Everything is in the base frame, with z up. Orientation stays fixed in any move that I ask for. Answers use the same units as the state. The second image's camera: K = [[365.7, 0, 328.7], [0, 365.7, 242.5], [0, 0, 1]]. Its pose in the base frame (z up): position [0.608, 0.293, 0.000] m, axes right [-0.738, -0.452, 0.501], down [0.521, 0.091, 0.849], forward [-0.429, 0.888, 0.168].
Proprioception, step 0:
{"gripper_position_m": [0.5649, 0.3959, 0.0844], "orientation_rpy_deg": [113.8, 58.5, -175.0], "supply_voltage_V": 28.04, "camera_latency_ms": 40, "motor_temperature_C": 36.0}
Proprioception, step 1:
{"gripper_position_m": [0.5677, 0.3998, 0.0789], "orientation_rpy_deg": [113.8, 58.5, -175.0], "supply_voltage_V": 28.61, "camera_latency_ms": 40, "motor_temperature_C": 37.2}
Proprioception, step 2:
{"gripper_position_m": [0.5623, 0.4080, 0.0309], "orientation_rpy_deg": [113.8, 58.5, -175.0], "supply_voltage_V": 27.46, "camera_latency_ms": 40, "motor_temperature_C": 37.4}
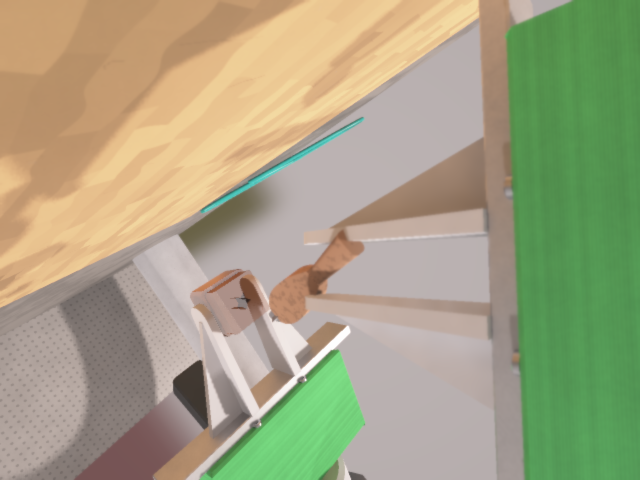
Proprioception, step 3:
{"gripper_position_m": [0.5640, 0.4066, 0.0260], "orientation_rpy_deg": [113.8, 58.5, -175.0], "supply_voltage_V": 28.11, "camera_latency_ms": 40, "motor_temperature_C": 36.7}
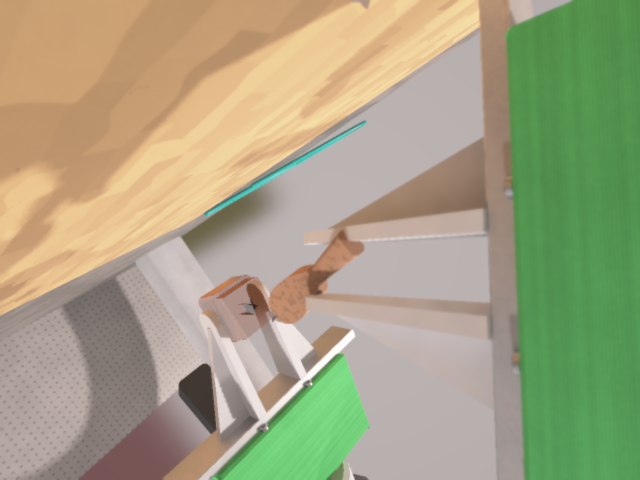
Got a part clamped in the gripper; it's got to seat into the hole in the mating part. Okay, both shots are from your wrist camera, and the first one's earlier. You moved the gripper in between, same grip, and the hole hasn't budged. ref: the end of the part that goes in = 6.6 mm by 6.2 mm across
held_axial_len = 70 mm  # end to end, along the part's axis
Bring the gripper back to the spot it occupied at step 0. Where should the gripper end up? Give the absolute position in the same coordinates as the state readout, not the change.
[0.5649, 0.3959, 0.0844]

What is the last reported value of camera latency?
40 ms
